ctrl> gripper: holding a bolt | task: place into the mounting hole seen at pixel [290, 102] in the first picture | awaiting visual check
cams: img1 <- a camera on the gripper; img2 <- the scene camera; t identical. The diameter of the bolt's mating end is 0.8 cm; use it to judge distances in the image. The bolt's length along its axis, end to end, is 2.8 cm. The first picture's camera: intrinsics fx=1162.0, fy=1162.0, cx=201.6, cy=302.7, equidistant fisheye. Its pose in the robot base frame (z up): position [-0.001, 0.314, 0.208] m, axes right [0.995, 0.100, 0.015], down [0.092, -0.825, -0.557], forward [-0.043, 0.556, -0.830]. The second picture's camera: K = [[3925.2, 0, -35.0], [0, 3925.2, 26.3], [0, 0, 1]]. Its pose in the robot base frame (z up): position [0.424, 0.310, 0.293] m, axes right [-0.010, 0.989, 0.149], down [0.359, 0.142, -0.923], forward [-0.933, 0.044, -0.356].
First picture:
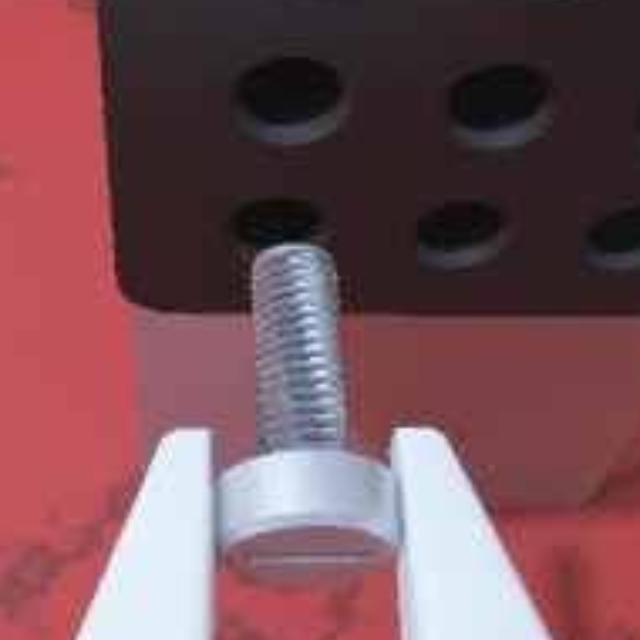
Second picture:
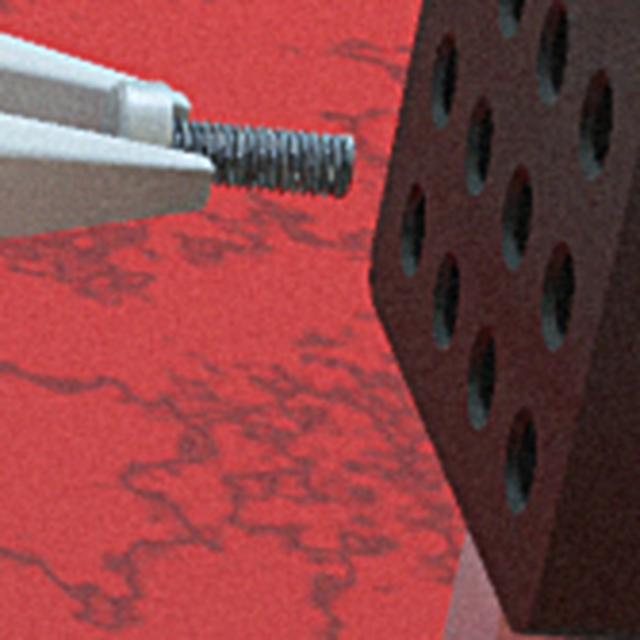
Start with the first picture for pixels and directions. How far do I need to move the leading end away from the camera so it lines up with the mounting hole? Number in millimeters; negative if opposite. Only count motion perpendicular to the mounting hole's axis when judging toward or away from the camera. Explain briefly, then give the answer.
The first picture: leading end at [293, 266], mounting hole at [290, 102]
The second picture: leading end at [347, 167], mounting hole at [444, 80]
Let g be the gap along the axis, d the offset away from the first picture's camera, and s the offset to the right in the first picture
s ≈ -0.7 mm
In the first picture it looks 15.0 mm out along the axis: 0.72 g + 0.69 d = 15.0
In the second picture it looks 11.3 mm across the axis (down is positive): 0.97 d + 0.25 s = 11.3
Solving: g = 9.5 mm, d = 11.8 mm
Answer: -11.8
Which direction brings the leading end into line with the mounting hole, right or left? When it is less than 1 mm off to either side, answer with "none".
none
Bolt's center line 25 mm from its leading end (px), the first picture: [306, 520]
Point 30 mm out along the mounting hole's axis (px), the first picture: [309, 399]
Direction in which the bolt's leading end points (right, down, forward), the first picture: [0.00, -0.83, 0.55]
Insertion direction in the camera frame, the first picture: [0.00, -0.83, 0.56]
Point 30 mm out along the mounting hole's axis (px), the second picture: [191, 53]
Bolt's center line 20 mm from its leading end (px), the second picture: [178, 150]
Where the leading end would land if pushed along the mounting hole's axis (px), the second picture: [425, 175]
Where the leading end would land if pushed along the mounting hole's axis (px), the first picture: [289, 187]
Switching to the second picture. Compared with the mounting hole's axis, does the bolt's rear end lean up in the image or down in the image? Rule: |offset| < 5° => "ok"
ok
